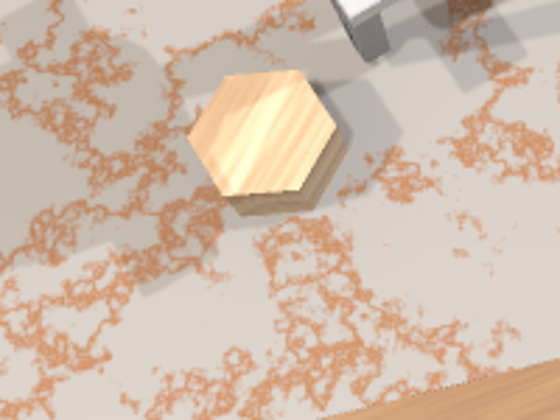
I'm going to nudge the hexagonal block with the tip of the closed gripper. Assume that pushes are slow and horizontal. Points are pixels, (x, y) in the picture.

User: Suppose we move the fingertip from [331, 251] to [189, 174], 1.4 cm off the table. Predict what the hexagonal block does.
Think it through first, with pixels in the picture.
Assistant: In the picture, it goes mostly left.
The center of mass is at [270, 143]. Projected to the push's height, it's at [267, 140].
The push's line passes below the center of mass.
Pushing left, below the center of mass, turns it clockwise.
Answer: It slides, and turns clockwise by about 30° (seen from above).
